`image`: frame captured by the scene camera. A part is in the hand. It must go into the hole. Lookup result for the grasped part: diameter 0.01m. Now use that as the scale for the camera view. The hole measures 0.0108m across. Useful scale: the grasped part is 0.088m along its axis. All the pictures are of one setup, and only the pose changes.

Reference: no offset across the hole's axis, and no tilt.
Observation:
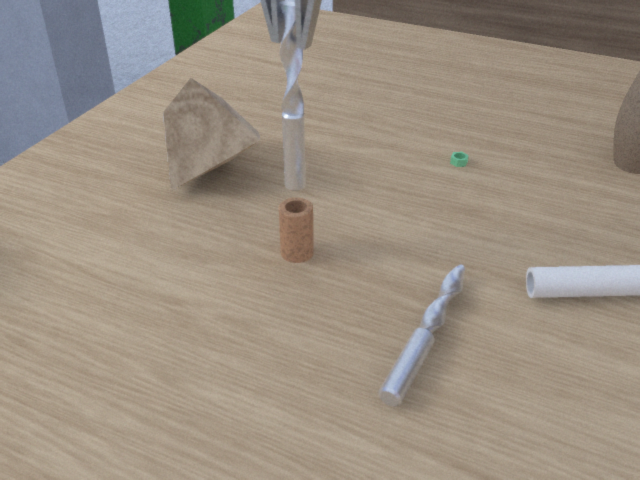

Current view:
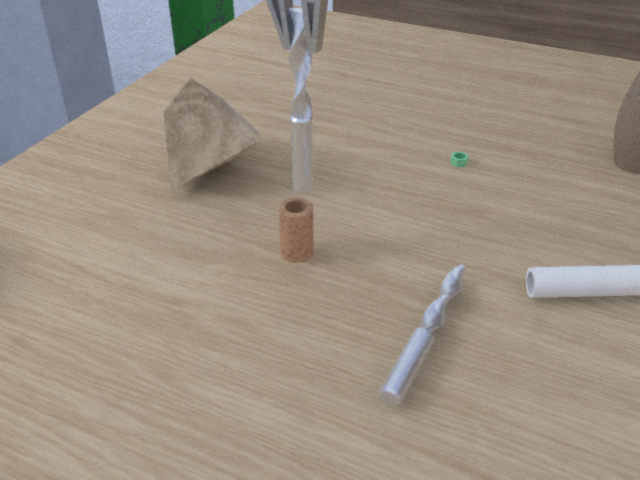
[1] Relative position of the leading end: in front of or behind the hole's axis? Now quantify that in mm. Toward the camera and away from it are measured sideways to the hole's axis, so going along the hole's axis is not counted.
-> 5 mm behind

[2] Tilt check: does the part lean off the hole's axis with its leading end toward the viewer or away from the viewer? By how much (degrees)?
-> 0°

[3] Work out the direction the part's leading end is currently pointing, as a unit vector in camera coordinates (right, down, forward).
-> [0.00, 0.80, 0.60]

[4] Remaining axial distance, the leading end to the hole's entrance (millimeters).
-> 7 mm

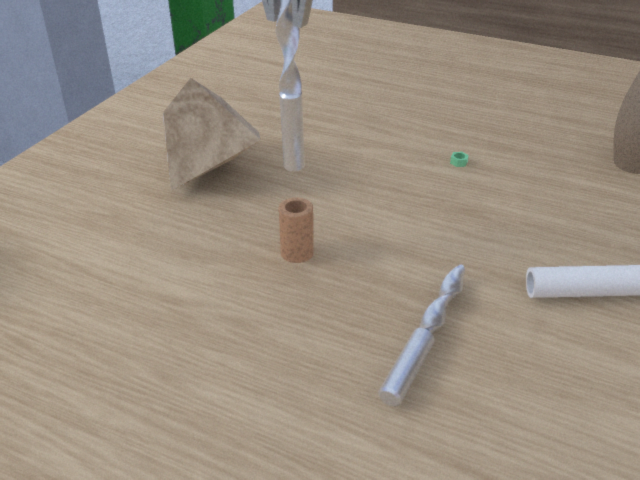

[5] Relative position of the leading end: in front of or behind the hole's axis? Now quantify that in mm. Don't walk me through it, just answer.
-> 4 mm behind

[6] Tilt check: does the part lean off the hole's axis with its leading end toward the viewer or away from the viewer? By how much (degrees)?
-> 1° away

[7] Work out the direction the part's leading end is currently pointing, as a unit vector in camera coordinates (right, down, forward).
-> [0.02, 0.78, 0.62]

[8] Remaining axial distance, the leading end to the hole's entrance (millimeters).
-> 20 mm
